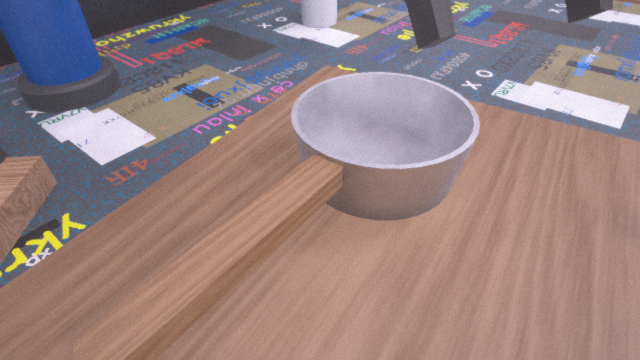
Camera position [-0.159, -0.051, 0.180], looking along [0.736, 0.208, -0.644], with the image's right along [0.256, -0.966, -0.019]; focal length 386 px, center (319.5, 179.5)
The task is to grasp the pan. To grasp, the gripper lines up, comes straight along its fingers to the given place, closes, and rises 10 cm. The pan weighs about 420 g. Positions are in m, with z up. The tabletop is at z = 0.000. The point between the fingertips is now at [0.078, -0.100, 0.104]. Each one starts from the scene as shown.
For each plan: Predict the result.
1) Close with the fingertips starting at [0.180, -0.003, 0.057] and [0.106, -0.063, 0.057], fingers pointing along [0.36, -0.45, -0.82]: The fingers miss it, and close on air.
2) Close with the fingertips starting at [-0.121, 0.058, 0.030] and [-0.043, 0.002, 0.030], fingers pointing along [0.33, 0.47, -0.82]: A finger hits the pan on the way in.
